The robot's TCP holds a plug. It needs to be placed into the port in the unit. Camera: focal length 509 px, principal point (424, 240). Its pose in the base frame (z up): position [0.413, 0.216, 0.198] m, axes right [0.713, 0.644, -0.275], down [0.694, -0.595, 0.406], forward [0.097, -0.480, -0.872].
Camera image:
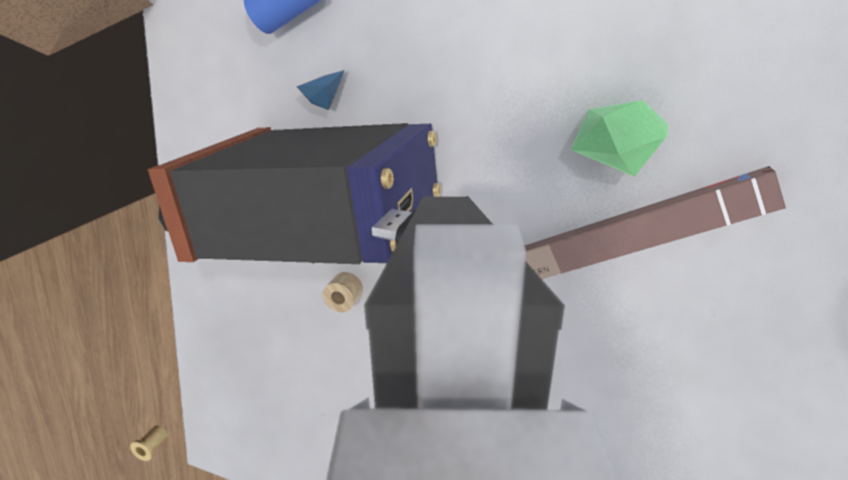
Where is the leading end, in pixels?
(381, 224)

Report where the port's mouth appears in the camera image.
(406, 203)

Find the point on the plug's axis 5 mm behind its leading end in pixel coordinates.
(396, 226)

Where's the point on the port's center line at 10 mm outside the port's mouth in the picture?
(432, 203)

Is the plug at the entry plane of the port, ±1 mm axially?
Yes

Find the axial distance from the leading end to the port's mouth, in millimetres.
0.9 mm

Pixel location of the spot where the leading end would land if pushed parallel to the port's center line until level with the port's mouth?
(379, 224)

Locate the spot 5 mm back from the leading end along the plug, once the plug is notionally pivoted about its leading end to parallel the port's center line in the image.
(396, 224)

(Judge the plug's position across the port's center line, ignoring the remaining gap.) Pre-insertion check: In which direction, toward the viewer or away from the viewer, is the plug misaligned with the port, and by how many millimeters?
Toward the viewer, 26.2 mm

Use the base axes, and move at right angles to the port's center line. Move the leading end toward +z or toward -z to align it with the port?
-z

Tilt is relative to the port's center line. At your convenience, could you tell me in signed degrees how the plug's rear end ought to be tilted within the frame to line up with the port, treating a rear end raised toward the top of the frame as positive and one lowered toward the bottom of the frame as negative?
+8°

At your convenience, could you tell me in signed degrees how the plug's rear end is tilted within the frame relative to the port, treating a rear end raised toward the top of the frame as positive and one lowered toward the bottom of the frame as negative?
-8°

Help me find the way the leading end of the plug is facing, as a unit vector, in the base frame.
[-0.75, -0.66, -0.10]

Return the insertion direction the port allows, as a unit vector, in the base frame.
[-0.67, -0.75, 0.00]

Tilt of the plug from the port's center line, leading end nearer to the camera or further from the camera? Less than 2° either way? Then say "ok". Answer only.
Further

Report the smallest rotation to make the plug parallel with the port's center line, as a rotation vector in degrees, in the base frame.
[-4, 4, 7]

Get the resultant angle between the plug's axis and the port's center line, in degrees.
9°
